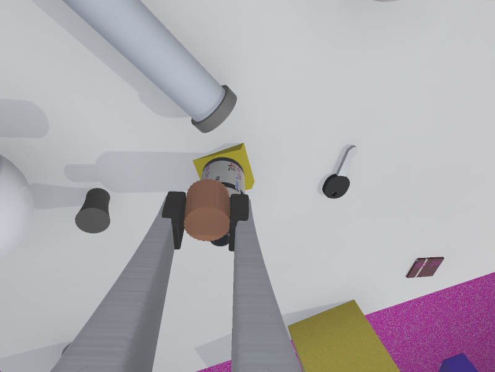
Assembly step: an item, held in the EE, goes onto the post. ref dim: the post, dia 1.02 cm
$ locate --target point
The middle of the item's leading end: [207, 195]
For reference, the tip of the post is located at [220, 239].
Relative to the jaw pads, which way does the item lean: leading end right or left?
left
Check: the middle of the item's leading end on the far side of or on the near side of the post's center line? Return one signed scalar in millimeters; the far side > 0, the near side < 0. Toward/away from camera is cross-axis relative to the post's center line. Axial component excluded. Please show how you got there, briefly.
Leading end at [207, 195], post at [220, 239]
Gap along the axis ≈ 2.7 mm
Pushed straight on, it lands at [208, 191]
Its miss has a component of 46.3 px to the near side
Scale that way ≈ 1.7 px/mm
Offset = 46.3 / 1.7 = 27.2 mm
So: -27.2
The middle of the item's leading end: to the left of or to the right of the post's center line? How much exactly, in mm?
left, 6.6 mm
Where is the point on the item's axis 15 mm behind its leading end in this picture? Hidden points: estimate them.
[207, 220]
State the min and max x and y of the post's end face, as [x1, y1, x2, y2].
[209, 231, 231, 246]
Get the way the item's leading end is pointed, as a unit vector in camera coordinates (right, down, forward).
[-0.08, -0.60, 0.80]
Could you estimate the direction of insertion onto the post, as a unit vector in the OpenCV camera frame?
[-0.03, -0.60, 0.80]
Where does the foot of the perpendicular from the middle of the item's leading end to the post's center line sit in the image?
[220, 243]
